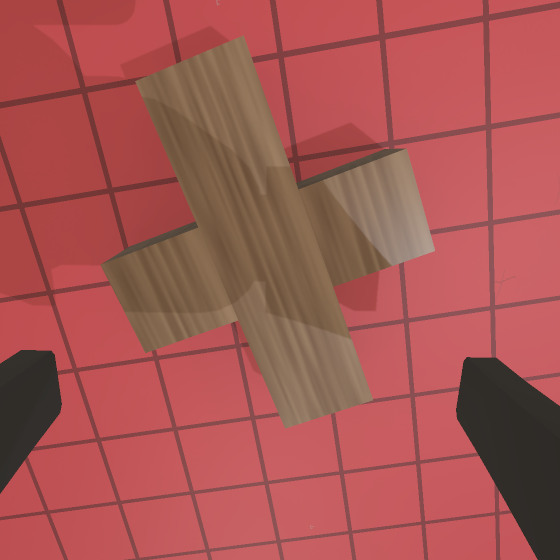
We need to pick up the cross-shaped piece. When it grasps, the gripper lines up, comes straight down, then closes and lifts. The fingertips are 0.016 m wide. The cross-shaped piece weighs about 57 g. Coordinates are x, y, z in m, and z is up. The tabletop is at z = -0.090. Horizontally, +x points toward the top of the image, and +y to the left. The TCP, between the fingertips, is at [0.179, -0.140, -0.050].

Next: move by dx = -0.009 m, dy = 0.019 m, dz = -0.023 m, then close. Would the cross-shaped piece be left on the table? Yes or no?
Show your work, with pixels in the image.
Open fingertips: [36, 367] and [360, 372]
Their height above the table: 0.017 m
Way in: a finger hits the cross-shaped piece at [373, 399].
Answer: Yes
